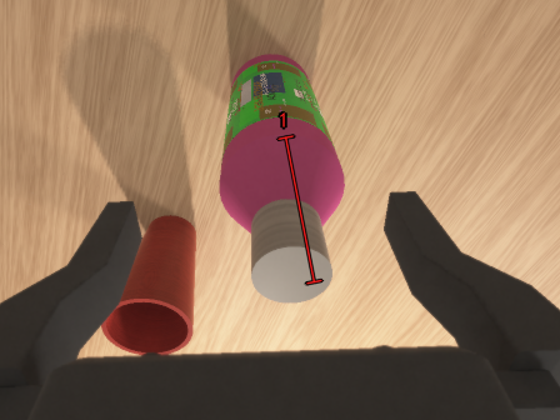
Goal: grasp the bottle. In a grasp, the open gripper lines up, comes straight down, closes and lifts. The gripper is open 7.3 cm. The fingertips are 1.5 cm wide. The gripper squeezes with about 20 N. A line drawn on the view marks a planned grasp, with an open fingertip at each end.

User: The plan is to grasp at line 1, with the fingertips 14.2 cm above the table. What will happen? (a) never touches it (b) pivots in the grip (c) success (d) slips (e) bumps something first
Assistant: c
